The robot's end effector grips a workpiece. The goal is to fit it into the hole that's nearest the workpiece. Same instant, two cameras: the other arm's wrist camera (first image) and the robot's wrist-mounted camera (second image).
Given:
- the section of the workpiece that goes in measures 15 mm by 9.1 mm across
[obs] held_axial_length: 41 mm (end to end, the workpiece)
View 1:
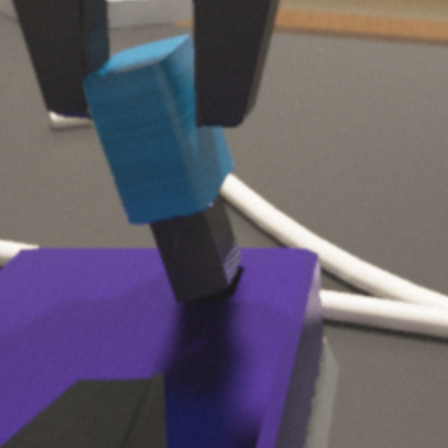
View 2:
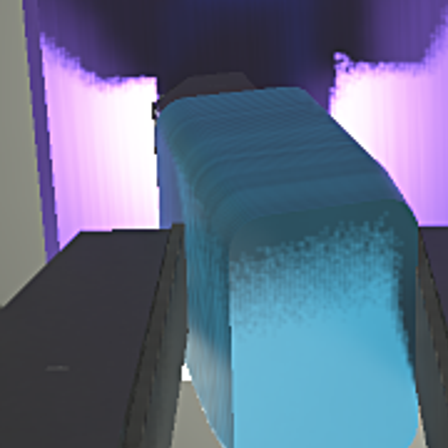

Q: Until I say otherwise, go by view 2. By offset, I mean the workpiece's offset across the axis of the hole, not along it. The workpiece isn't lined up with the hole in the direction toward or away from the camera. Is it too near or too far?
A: Too near

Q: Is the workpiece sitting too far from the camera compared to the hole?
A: No

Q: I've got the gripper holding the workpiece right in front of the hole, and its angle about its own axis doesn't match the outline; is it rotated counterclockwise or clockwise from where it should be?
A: It's rotated 2° clockwise from where it should be.

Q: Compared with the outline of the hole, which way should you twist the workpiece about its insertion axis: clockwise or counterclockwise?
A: Twist it counterclockwise.

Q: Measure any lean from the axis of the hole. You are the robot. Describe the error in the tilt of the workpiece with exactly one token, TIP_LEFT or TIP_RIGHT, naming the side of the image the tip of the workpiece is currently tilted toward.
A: TIP_LEFT

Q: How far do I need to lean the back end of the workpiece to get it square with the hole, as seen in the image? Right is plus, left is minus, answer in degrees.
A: -13°

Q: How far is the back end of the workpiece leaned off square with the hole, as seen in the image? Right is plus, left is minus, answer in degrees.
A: 13°
